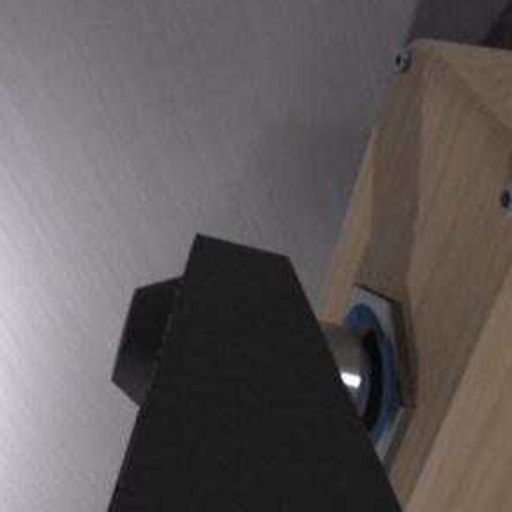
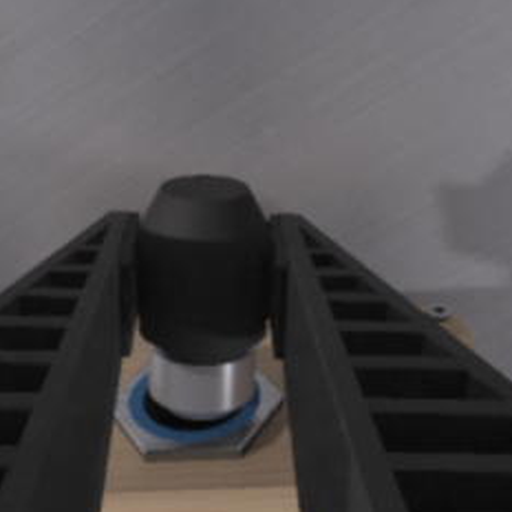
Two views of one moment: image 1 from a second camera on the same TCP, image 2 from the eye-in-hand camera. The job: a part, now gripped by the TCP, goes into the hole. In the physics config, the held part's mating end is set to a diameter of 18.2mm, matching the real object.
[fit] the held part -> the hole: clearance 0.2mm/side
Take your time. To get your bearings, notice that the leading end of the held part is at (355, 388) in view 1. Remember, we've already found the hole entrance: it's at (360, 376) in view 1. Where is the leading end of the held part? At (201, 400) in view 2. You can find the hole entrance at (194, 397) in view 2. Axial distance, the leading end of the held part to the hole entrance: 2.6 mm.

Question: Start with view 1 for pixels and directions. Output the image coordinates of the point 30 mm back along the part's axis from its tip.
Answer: (175, 346)

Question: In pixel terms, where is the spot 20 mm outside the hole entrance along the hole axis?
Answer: (245, 372)

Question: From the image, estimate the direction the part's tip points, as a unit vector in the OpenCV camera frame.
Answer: [0.96, 0.26, 0.12]

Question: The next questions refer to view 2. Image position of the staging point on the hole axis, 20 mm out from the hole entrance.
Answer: (184, 303)

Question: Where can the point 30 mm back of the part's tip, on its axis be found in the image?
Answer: (204, 237)

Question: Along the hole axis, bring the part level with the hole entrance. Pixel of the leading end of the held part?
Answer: (202, 412)

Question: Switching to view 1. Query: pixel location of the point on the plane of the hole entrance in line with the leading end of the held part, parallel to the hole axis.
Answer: (370, 388)

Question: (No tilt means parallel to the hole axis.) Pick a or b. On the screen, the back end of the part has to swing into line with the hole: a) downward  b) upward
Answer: a

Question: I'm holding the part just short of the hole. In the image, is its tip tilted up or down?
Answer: Down

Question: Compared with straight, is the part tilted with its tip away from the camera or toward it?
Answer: It's tilted with its tip toward the camera.

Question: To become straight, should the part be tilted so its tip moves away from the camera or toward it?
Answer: It should be tilted so its tip moves away from the camera.

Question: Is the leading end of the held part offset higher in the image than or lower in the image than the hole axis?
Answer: lower

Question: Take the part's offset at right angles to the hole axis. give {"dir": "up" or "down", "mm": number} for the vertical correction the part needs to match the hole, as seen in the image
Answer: {"dir": "up", "mm": 1.9}

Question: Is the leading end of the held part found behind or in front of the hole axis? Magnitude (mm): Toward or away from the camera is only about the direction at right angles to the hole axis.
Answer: in front, 4.1 mm

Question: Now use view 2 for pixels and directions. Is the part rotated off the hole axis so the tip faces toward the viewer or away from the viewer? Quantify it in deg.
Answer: toward, 10°

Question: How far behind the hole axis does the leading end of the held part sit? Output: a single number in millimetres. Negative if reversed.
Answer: -4.3

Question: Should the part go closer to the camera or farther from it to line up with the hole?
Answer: Farther
